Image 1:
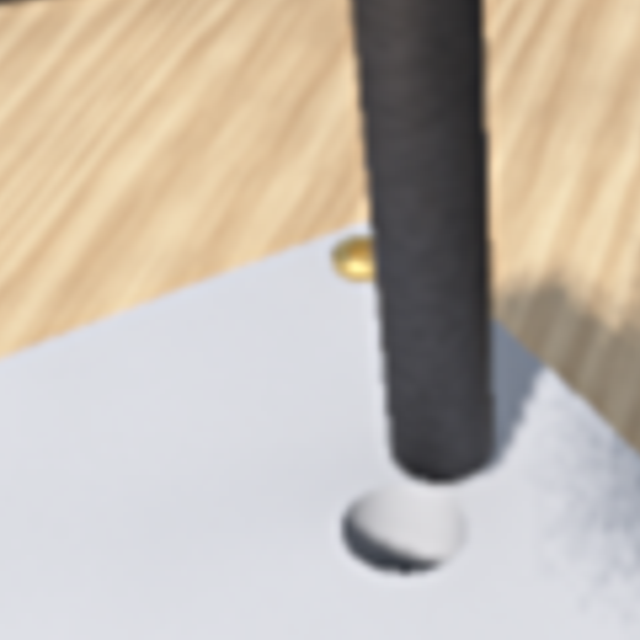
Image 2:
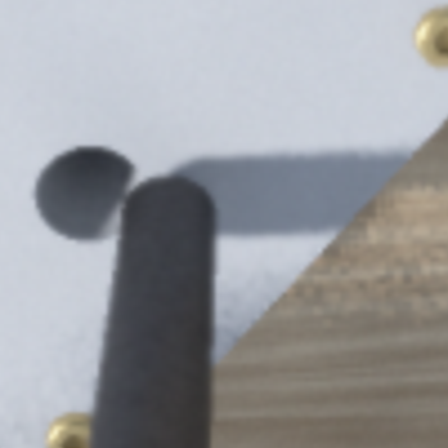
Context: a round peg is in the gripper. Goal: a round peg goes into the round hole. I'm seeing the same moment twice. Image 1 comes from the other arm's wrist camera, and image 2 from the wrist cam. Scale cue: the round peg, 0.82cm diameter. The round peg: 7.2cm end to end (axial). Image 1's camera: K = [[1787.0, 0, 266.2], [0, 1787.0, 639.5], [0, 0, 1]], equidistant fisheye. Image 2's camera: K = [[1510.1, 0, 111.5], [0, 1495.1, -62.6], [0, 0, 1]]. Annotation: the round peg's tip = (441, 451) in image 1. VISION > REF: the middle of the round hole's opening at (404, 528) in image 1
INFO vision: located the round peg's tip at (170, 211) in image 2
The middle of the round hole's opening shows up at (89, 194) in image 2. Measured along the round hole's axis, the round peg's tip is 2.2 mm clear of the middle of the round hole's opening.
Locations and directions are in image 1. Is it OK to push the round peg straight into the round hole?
Not yet. Tilt the round peg's tail end 3° right and 7° to the far side, pivoting on its tip. Shift the round peg 2.8 mm left and 6.2 mm to the near side. Then guide it straight in.
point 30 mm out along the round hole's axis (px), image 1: (403, 194)
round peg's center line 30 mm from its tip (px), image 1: (425, 146)
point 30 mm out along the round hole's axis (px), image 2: (103, 418)
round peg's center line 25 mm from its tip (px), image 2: (153, 394)
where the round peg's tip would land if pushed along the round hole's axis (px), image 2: (168, 198)
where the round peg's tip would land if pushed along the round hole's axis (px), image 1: (441, 472)

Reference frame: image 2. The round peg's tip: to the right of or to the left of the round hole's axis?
right
